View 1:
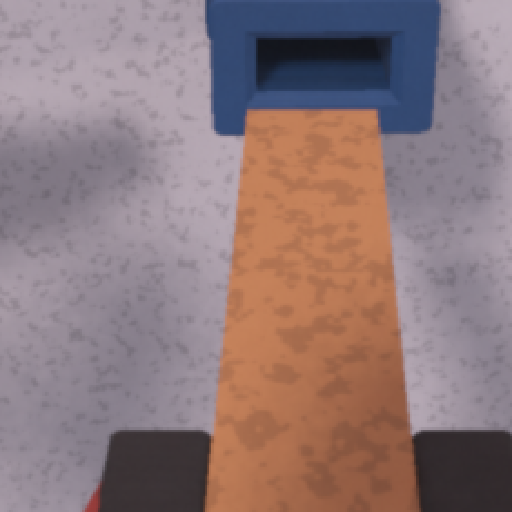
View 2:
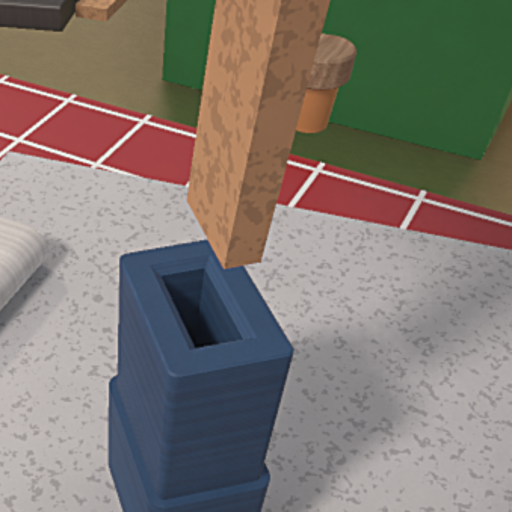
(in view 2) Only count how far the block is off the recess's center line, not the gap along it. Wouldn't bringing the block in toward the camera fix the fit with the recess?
No
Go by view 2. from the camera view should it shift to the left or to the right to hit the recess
to the left
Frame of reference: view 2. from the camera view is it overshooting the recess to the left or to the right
to the right
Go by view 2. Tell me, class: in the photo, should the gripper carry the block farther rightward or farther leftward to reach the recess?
It should carry it farther leftward.
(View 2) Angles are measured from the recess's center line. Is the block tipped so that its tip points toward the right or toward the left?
Its tip points toward the left.
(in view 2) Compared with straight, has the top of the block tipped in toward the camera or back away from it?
It has tipped 3 degrees in toward the camera.
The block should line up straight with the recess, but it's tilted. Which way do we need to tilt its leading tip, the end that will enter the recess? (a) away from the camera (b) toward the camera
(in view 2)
b
